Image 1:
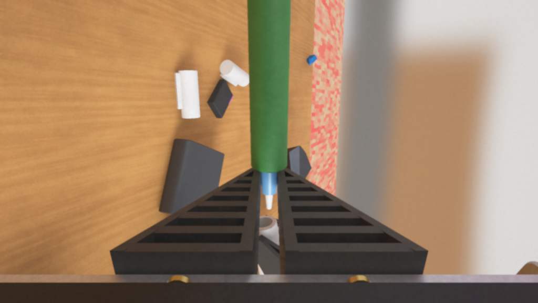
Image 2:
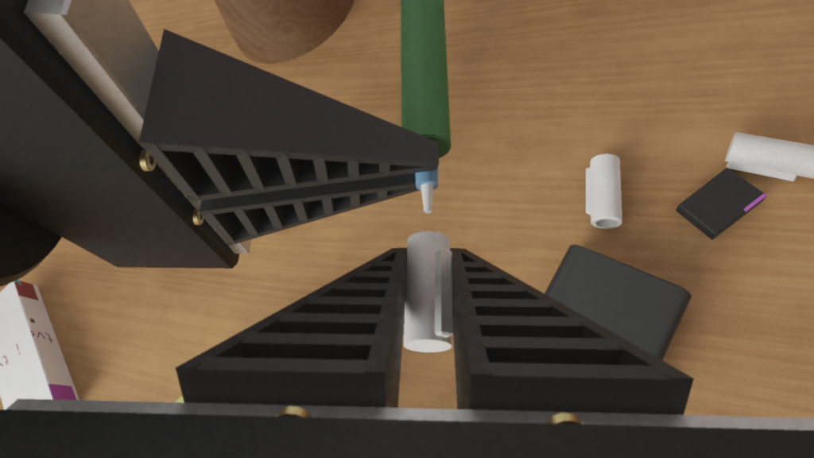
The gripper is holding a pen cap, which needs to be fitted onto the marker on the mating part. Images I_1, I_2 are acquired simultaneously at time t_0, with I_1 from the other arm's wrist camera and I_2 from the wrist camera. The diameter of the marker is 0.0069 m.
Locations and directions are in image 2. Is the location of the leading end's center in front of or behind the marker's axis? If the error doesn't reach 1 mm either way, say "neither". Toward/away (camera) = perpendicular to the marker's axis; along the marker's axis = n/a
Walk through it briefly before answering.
Image 2: leading end at (428, 240), marker at (427, 211)
Image 1: leading end at (263, 222), marker at (268, 207)
Let g be the gap along the axis, d the offset away from image 2's camera, and s the offset to the right in image 2
s ≈ 0.0 mm
In image 2 it looks 7.7 mm out along the axis: 0.92 g + 0.39 d = 7.7
In image 1 it looks -2.4 mm across the axis (right is positive): -0.99 d + 0.14 s = -2.4
Solving: g = 7.3 mm, d = 2.4 mm
So: behind

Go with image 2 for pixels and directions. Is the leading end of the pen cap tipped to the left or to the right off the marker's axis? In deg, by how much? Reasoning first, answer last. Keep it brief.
Leading end at (428, 240)
20 mm back along its center line: (427, 311)
If it were straight, that would be at (430, 314)
The difference has a component of 2.7 px to the left
At about 3.96 px/mm, that's 2.7 / 3.96 = 0.7 mm
Its rear end leans asin(0.7 / 20) = 2° that way, so its leading end points to the right
So: right, 2°

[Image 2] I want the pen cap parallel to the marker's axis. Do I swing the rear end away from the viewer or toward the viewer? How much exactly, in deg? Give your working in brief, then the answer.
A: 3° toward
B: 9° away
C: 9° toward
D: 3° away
If it were straight, the pen cap would be seen about 71° from end-on
It's seen about 62° from end-on
Its rear end leans 71 - 62 = 9° toward the viewer, so its leading end points away from the viewer
So: B

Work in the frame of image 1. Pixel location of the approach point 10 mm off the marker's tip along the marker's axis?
(268, 227)

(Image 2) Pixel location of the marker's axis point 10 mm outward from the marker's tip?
(428, 246)

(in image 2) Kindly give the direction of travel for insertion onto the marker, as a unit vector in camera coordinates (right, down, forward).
[-0.01, -0.94, 0.35]

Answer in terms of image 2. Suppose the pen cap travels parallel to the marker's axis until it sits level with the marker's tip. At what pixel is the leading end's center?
(427, 215)

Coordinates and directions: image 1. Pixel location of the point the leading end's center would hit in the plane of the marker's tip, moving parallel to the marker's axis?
(263, 207)
